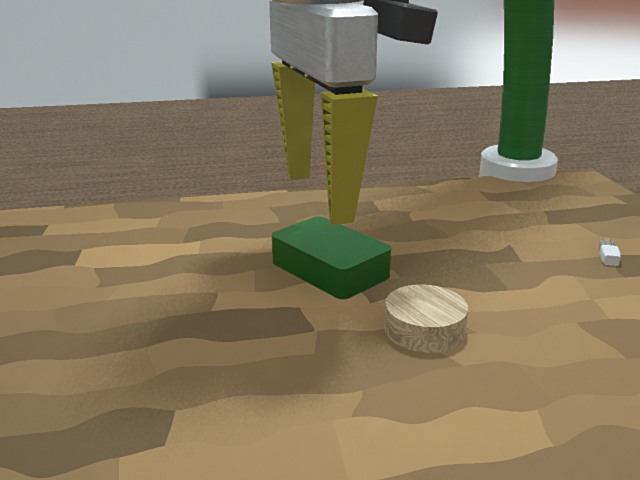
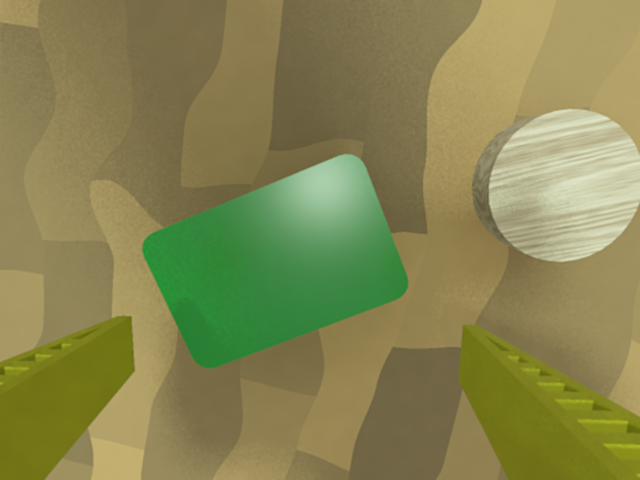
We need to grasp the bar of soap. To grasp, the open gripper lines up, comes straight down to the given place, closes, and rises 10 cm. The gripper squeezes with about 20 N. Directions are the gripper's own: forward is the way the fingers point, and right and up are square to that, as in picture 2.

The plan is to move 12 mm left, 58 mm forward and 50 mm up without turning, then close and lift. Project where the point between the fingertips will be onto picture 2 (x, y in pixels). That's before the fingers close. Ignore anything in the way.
(279, 172)

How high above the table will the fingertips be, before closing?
13 mm

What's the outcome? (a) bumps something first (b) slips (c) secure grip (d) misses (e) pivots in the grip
b

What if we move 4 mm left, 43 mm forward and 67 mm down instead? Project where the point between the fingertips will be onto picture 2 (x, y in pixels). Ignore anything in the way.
(292, 456)

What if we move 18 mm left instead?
(235, 346)

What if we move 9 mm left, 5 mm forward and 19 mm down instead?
(268, 395)

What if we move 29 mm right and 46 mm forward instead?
(377, 301)
